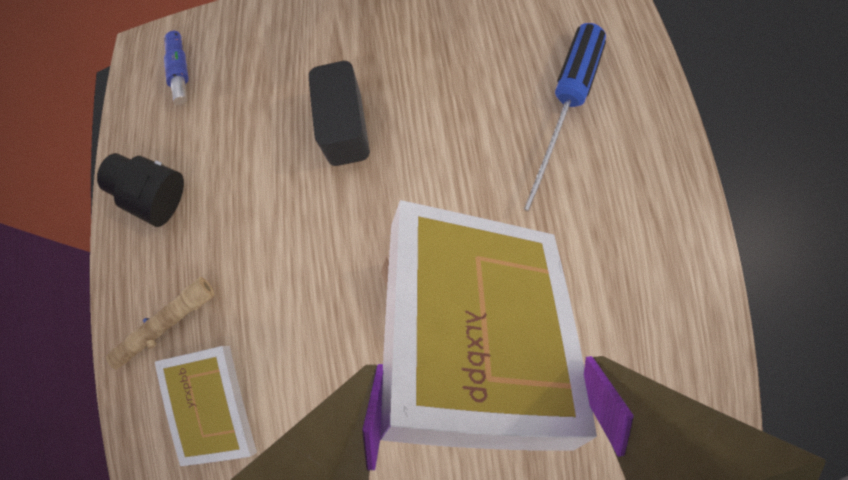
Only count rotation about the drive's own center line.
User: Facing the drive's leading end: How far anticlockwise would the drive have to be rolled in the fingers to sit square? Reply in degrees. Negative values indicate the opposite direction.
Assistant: -18
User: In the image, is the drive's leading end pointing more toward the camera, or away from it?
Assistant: Away
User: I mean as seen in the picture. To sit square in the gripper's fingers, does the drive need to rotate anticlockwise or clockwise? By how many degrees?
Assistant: Anticlockwise, 18°
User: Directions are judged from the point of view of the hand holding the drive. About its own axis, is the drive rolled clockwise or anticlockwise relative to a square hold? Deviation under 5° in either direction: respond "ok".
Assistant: Clockwise
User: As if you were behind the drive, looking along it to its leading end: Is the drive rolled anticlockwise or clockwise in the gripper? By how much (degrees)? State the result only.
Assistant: Clockwise, 18°
